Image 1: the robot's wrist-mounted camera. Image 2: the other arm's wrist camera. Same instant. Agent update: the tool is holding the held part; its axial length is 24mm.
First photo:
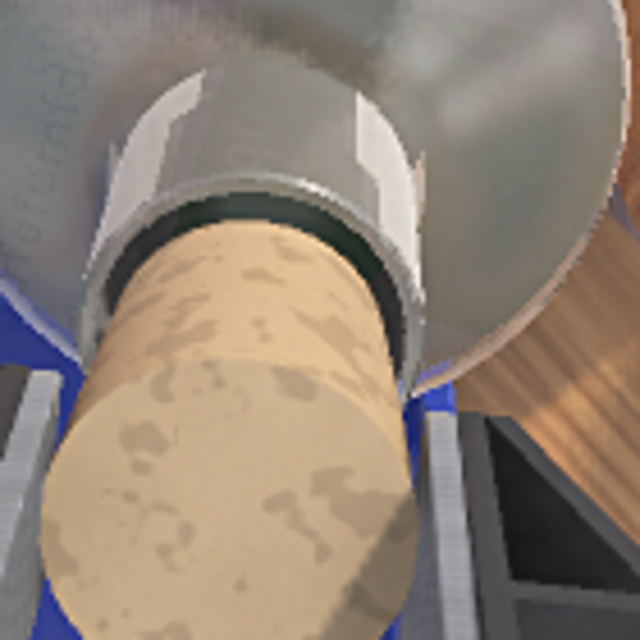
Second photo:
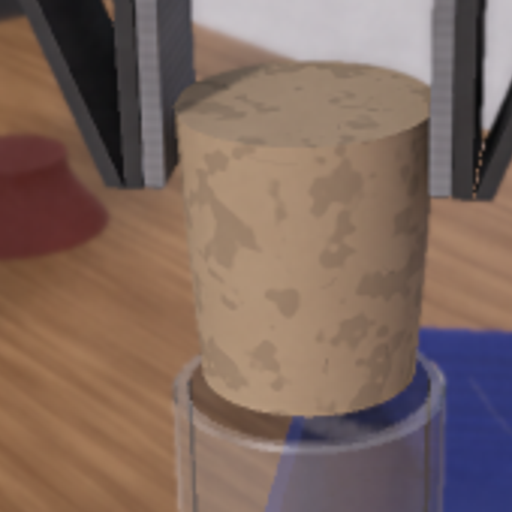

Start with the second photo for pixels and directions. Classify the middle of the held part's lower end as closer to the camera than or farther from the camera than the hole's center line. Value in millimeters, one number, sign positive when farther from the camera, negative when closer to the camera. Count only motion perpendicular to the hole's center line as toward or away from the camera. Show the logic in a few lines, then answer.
The second photo: leading end at x=308, y=365, hole at x=308, y=382
The first photo: leading end at x=247, y=349, hole at x=249, y=338
Let g be the gap along the axis, d the offset away from the second photo's camera, and s the offset to the right in the second photo
s ≈ 0.1 mm
In the second photo it looks 1.5 mm out along the axis: 0.89 g + 0.46 d = 1.5
In the first photo it looks 0.8 mm out along the axis: 0.42 g + 0.9 d + 0.14 s = 0.8
Solving: g = 1.6 mm, d = 0.1 mm
So: +0.1

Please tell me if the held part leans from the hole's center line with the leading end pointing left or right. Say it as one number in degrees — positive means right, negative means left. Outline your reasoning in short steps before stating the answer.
Leading end at x=308, y=365
20 mm back along its center line: x=305, y=148
If it were straight, that would be at x=306, y=148
The difference has a component of 0.5 px left
At about 12.23 px/mm, that's 0.5 / 12.23 = 0.0 mm
Its back end leans asin(0.0 / 20) = 0° that way
So: 0
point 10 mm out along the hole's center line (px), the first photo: x=242, y=405
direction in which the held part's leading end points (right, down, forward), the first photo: [0.03, -0.25, 0.97]
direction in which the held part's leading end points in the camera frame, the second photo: [0.05, 0.89, 0.45]
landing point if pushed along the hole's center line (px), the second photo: x=309, y=382
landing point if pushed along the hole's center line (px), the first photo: x=248, y=339
